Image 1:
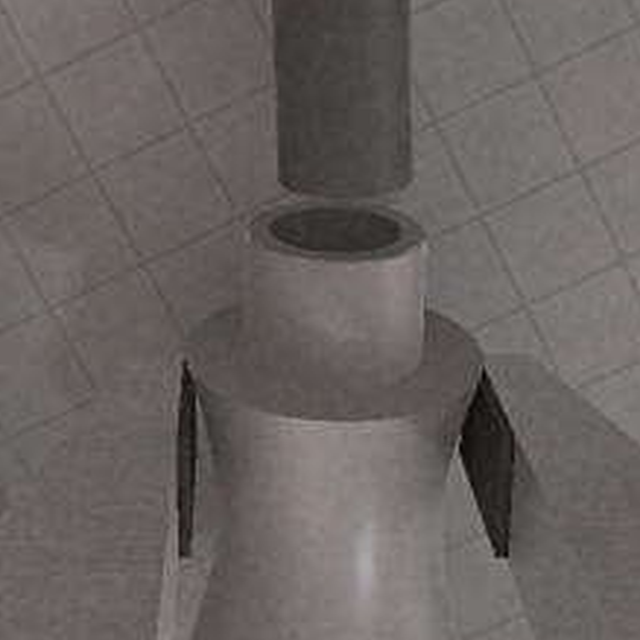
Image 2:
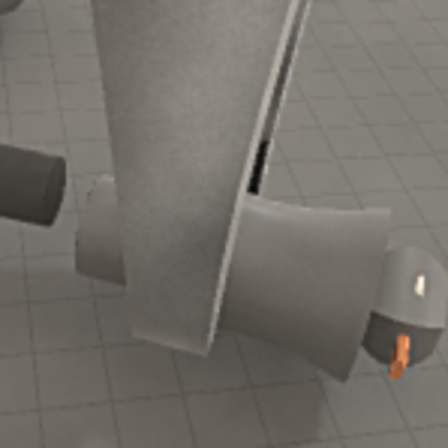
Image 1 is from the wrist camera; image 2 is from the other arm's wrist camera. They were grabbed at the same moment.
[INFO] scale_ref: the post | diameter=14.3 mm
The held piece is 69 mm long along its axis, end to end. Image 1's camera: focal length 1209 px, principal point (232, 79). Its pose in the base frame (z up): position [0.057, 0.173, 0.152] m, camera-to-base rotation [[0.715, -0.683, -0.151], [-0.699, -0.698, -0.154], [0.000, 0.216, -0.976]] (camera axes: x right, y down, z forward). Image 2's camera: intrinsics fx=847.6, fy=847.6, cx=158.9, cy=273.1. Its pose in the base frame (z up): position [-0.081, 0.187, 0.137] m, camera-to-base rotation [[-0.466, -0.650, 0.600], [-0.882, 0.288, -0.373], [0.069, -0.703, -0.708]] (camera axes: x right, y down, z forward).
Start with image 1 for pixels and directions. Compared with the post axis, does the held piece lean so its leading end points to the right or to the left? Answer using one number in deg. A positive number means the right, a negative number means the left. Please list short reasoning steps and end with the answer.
Leading end at (334, 229)
50 mm back along its center line: (327, 618)
If it were straight, that would be at (345, 619)
The difference has a component of 18.2 px to the left
At about 8.25 px/mm, that's 18.2 / 8.25 = 2.2 mm
Its tail end leans asin(2.2 / 50) = 3° that way, so its leading end points to the right
Final answer: +3
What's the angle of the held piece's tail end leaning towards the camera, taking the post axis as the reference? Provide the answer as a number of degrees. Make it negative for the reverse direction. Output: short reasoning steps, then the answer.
Leading end at (334, 229)
50 mm back along its center line: (327, 618)
If it were straight, that would be at (345, 619)
The difference has a component of 0.7 px further from the camera
At about 5.36 px/mm, that's 0.7 / 5.36 = 0.1 mm
Its tail end leans asin(0.1 / 50) = 0° that way
Final answer: 0
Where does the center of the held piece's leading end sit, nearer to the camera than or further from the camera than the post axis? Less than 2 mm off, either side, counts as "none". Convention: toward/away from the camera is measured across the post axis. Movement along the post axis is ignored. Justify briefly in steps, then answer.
Image 1: leading end at (334, 229), post at (345, 177)
Image 2: leading end at (91, 225), post at (55, 192)
Let g be the gap along the axis, d the offset away from image 1's camera, and s the offset to the right in image 1
s ≈ -1.3 mm
In image 1 it looks 5.8 mm out along the axis: 0.96 g - 0.3 d = 5.8
In image 2 it looks 4.9 mm across the axis (down is positive): 0.69 d - 0.72 s = 4.9
Solving: g = 7.8 mm, d = 5.7 mm
Final answer: Further
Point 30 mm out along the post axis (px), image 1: (351, 434)
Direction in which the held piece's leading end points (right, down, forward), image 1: [0.00, -0.98, -0.22]
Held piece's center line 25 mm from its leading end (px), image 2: (212, 256)
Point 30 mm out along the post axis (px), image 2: (203, 224)
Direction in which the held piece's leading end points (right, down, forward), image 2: [-0.96, -0.25, 0.15]
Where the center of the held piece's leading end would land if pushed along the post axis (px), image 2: (54, 217)
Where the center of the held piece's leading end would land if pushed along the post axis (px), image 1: (333, 162)
